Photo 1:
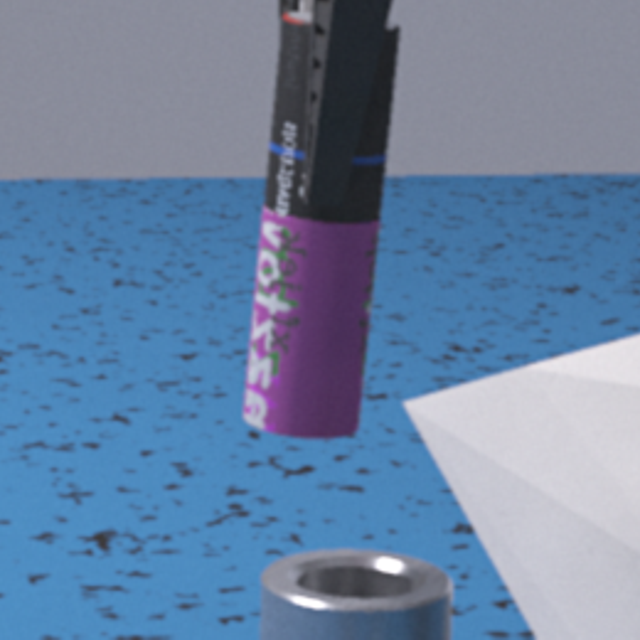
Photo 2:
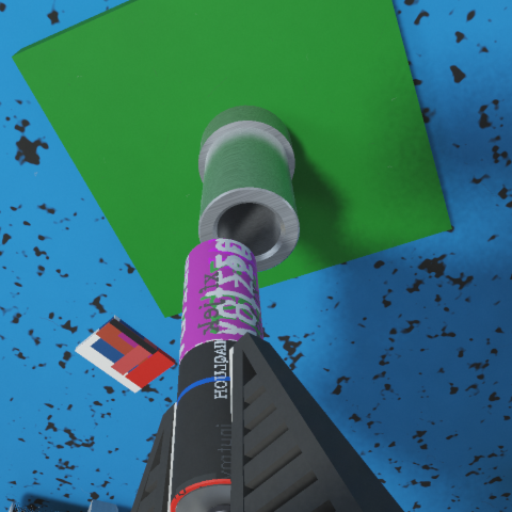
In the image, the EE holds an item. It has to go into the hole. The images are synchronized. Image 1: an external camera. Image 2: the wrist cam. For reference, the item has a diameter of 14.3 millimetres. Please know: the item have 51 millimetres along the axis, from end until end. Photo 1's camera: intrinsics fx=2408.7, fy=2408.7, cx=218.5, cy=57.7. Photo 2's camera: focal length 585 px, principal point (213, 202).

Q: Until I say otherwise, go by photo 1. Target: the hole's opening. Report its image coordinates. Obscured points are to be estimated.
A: (356, 576)
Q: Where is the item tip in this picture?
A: (301, 424)
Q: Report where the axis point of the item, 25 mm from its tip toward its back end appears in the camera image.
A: (321, 223)
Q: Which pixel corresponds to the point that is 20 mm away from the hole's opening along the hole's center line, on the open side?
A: (361, 417)
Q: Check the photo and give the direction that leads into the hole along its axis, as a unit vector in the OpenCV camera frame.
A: [-0.02, 1.00, 0.10]
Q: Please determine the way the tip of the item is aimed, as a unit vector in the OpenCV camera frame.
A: [-0.09, 0.99, 0.13]
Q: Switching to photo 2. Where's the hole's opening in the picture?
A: (248, 232)
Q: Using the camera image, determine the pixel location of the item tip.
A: (220, 265)
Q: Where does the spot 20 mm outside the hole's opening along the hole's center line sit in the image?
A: (250, 285)
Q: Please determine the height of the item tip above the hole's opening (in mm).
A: 19.3 mm
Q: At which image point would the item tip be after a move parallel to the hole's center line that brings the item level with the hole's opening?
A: (222, 216)
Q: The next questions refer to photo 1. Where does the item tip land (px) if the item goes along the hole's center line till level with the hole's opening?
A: (297, 577)
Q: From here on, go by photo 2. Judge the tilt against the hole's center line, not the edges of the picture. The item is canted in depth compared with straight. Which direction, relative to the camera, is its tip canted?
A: Toward the camera
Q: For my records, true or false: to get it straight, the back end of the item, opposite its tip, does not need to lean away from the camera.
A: True
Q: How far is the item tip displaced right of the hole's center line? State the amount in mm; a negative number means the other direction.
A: -6.0
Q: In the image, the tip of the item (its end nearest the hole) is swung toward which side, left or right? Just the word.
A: left
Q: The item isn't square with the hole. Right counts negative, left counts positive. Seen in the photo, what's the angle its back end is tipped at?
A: -2°
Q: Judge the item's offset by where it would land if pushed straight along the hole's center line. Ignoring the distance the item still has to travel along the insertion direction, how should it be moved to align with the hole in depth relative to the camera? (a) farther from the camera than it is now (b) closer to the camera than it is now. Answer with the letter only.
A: a
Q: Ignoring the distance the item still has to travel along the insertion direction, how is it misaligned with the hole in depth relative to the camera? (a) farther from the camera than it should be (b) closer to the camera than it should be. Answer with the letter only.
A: b
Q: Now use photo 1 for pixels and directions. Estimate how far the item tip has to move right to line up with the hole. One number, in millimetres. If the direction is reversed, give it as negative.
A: 7.3
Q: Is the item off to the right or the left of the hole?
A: It's off to the left.
